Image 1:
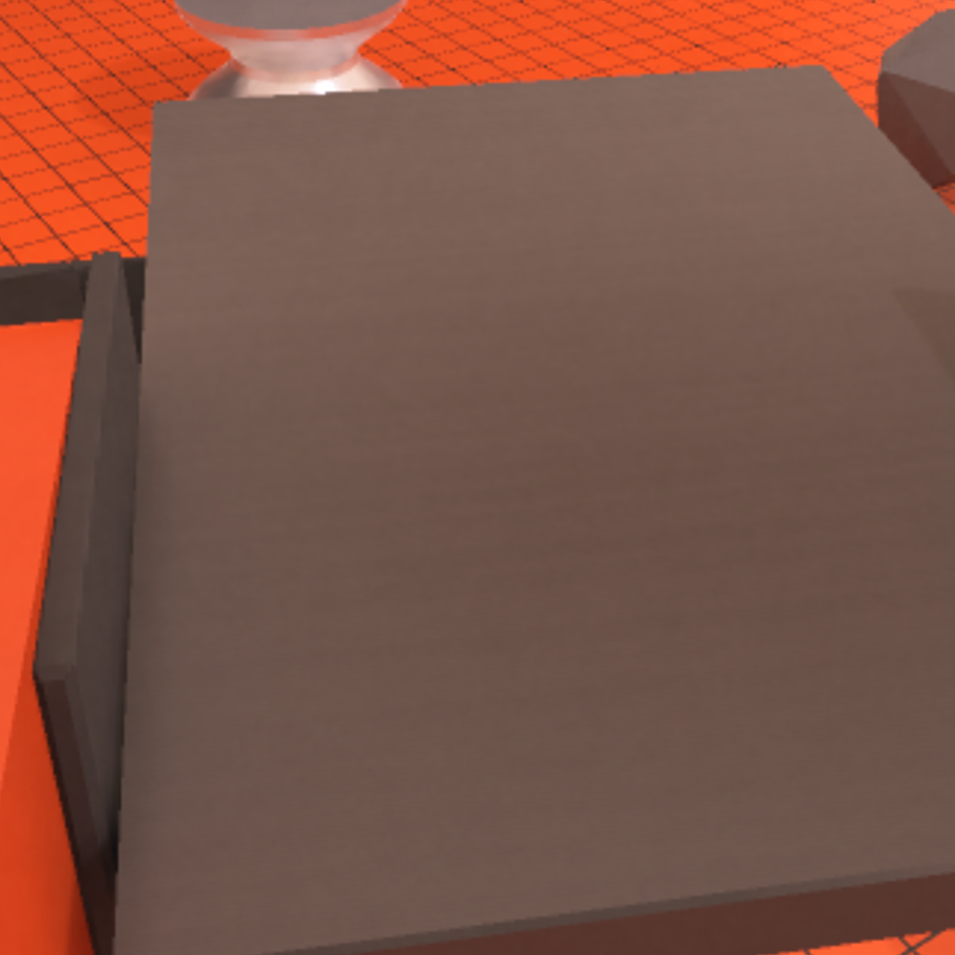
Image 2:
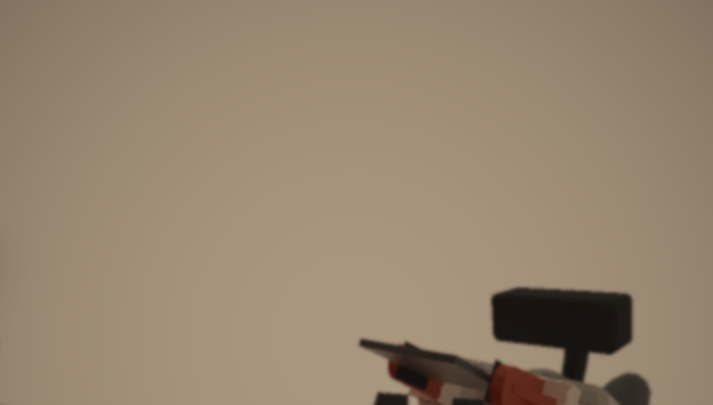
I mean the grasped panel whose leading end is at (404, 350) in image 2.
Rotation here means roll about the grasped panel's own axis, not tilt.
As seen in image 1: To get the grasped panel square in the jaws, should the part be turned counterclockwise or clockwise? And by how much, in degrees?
counterclockwise, 2°
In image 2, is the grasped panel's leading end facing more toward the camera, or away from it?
toward
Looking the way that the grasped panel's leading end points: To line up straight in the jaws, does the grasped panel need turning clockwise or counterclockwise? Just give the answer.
counterclockwise
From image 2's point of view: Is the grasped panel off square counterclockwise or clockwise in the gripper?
counterclockwise
